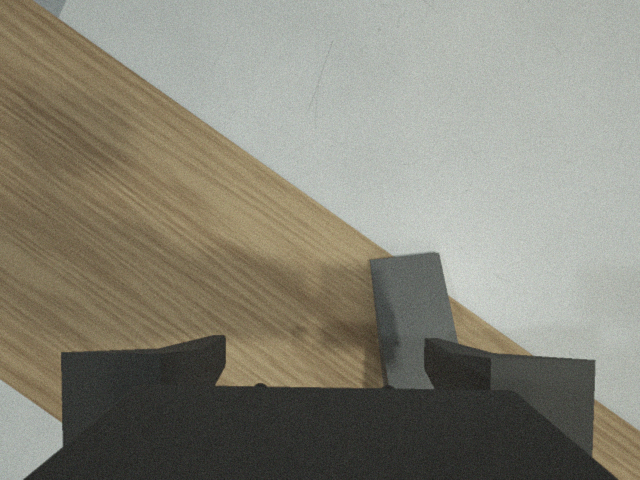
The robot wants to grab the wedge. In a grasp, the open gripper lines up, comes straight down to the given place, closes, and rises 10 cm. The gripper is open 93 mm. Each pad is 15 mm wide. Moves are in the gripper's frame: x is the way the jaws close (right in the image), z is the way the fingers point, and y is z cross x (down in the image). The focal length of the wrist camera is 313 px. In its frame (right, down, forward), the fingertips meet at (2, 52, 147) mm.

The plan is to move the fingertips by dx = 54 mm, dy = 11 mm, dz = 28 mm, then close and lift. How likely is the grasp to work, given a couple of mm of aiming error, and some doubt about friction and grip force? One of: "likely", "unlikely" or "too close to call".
likely

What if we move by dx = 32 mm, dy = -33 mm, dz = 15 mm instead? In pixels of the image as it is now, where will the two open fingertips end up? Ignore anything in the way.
(297, 276) and (479, 278)

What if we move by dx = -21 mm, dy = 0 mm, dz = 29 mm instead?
(205, 330) and (371, 332)

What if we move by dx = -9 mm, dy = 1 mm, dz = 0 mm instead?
(206, 352) and (404, 355)

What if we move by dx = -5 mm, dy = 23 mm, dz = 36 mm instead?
(237, 366) and (395, 368)

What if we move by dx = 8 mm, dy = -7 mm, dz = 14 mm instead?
(249, 326) and (431, 329)

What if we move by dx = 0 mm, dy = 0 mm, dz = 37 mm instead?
(246, 326) and (404, 328)
